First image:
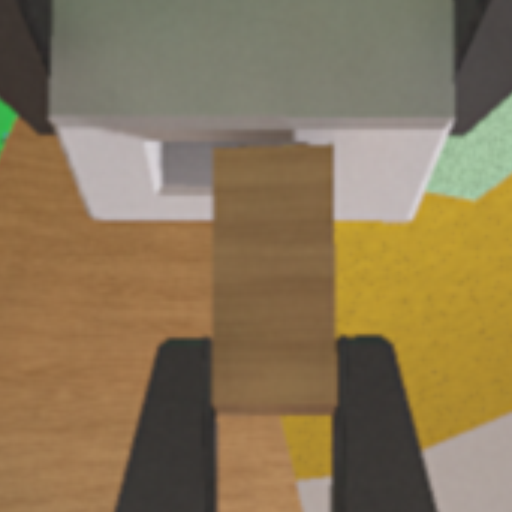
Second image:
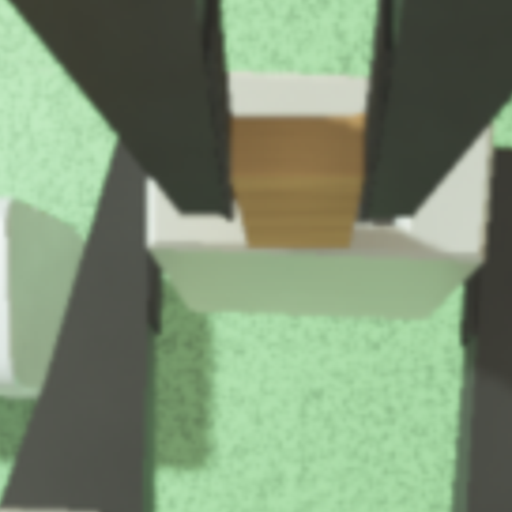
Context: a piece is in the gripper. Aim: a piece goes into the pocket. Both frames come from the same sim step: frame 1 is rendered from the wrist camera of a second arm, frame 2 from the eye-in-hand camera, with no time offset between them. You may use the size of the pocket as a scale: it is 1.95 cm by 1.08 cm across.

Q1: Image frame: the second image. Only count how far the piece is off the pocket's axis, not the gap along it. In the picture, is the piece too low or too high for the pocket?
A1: It's too low in the picture.
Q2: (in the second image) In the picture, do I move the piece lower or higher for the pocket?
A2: Move it higher in the picture.
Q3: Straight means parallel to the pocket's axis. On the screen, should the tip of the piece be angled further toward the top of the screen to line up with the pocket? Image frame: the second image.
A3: Yes
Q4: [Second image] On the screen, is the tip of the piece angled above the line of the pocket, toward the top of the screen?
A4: No
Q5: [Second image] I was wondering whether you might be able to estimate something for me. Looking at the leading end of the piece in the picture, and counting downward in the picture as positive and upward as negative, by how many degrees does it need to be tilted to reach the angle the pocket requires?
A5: -2°
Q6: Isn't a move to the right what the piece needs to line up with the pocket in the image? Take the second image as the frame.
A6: Yes
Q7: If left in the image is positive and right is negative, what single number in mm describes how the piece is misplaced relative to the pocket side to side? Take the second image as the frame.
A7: +6.3 mm
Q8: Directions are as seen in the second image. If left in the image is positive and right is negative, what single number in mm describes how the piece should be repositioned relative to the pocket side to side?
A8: -6.3 mm
